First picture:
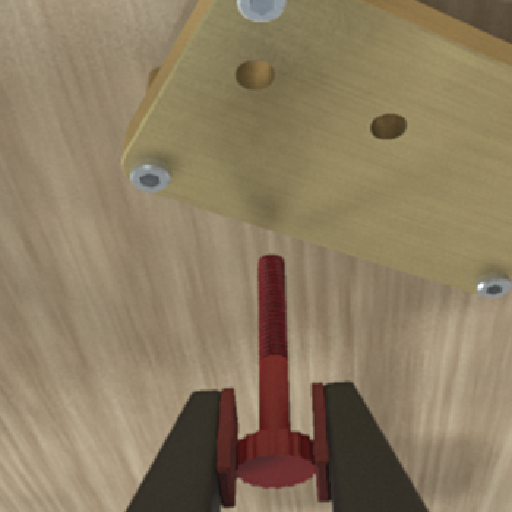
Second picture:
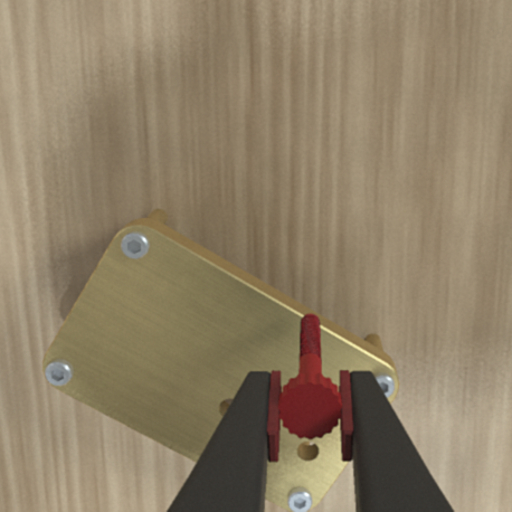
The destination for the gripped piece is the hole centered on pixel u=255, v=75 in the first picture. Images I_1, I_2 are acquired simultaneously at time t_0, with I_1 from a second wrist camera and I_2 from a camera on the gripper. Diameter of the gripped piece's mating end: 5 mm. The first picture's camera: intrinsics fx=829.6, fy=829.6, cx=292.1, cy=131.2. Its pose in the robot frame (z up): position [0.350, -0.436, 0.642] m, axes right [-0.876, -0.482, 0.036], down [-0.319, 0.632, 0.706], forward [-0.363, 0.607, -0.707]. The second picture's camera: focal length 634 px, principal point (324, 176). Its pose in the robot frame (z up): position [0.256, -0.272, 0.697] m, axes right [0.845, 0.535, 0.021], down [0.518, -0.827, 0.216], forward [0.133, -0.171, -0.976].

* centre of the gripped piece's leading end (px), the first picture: (271, 261)
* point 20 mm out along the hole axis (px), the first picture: (255, 174)
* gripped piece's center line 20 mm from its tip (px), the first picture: (273, 362)
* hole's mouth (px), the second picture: (308, 451)
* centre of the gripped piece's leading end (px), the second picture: (310, 322)
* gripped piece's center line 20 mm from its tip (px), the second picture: (310, 363)
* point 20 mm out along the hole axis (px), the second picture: (307, 505)
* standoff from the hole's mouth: 5.2 mm
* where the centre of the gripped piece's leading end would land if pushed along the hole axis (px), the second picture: (310, 313)
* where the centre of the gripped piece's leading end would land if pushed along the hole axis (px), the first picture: (270, 238)

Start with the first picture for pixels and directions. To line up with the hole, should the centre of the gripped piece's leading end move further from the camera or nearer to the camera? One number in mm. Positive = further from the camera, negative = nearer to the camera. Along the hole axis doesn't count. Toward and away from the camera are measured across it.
-39.4

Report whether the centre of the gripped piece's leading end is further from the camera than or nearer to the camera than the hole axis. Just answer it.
further

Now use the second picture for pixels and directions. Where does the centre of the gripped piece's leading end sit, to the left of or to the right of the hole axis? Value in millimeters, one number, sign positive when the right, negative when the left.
0.5

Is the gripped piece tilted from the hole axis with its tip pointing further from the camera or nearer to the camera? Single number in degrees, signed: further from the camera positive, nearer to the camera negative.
0
